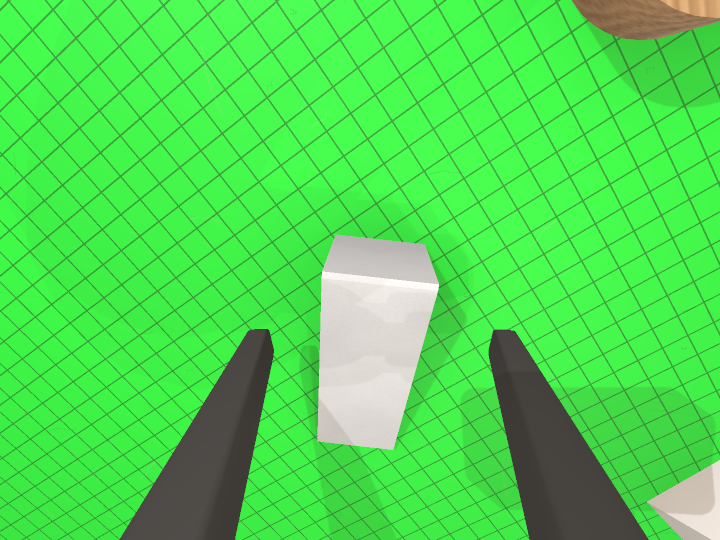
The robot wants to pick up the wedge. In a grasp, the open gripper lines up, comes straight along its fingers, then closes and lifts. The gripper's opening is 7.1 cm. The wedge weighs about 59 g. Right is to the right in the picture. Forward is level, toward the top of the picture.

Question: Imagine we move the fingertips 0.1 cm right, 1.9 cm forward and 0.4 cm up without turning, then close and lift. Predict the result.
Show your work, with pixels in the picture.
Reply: Open fingertips: (268, 291) and (505, 291)
Their height above the table: 3.2 cm
Way in: clear.
The fingers overlap it by 0.6 cm from their tips.
Width at the pads: 3.4 cm
Once gripped, the pads press on it about 5° from head-on.
Weight: about 59 g
Center of mass: (369, 336)
The pads can hold that.
Answer: It's held firmly, and lifts cleanly.
